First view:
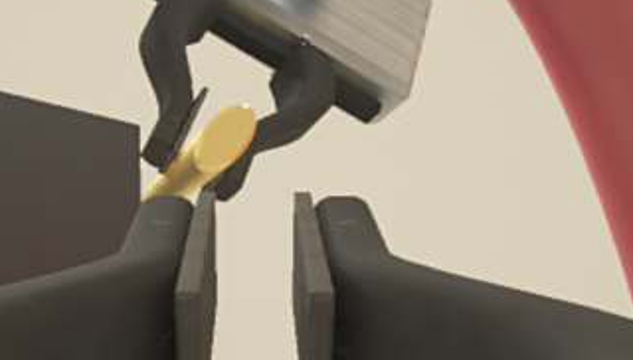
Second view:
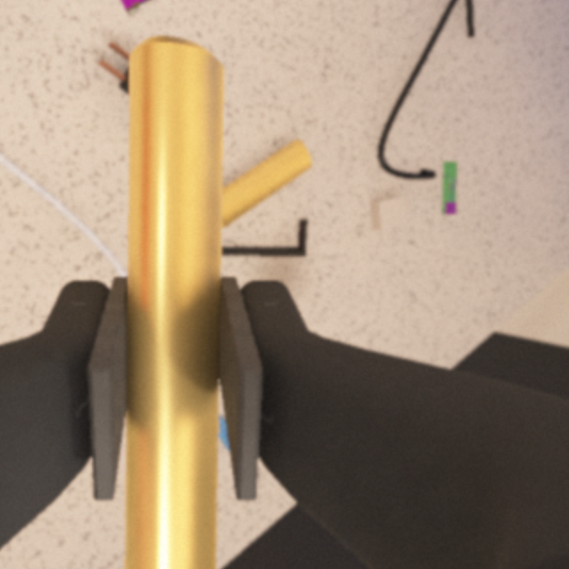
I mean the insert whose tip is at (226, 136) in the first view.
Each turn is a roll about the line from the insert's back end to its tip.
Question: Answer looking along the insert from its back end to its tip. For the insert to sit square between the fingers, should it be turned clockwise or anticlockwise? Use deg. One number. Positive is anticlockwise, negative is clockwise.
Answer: -14

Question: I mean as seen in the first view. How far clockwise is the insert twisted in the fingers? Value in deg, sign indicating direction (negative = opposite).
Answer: +14

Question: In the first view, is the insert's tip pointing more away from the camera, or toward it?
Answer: toward

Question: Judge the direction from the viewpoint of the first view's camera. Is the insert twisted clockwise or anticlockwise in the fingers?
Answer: clockwise

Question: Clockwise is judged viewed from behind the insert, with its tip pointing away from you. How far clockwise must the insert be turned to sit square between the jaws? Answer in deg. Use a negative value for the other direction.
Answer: +14
